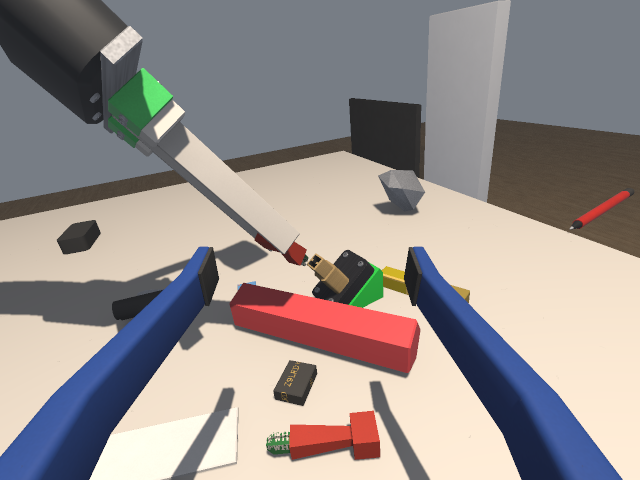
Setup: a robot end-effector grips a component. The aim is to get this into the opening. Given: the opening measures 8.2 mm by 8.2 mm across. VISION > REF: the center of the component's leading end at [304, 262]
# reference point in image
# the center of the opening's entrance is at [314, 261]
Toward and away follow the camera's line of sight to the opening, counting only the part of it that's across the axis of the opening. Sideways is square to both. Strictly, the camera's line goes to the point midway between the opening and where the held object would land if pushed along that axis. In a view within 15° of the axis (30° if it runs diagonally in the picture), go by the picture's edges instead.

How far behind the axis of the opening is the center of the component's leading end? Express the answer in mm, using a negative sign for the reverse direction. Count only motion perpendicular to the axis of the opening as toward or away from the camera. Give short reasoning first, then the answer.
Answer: Leading end at [304, 262], opening at [314, 261]
Gap along the axis ≈ 3.0 mm
Pushed straight in, it lands at [306, 264]
Its miss has a component of 3.9 px away from the viewer
Scale that way ≈ 0.85 px/mm
Offset = 3.9 / 0.85 = 4.6 mm
=> 4.6
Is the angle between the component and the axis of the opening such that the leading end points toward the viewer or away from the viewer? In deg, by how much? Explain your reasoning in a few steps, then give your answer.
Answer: If it were straight, the component would be seen about 51° from end-on
It's seen about 31° from end-on
Its rear end leans 51 - 31 = 20° toward the viewer, so its leading end points away from the viewer
=> Away, 20°
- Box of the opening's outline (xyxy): [309, 255, 320, 267]
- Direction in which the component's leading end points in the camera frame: [0.35, 0.40, 0.85]
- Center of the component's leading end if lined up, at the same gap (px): [312, 259]
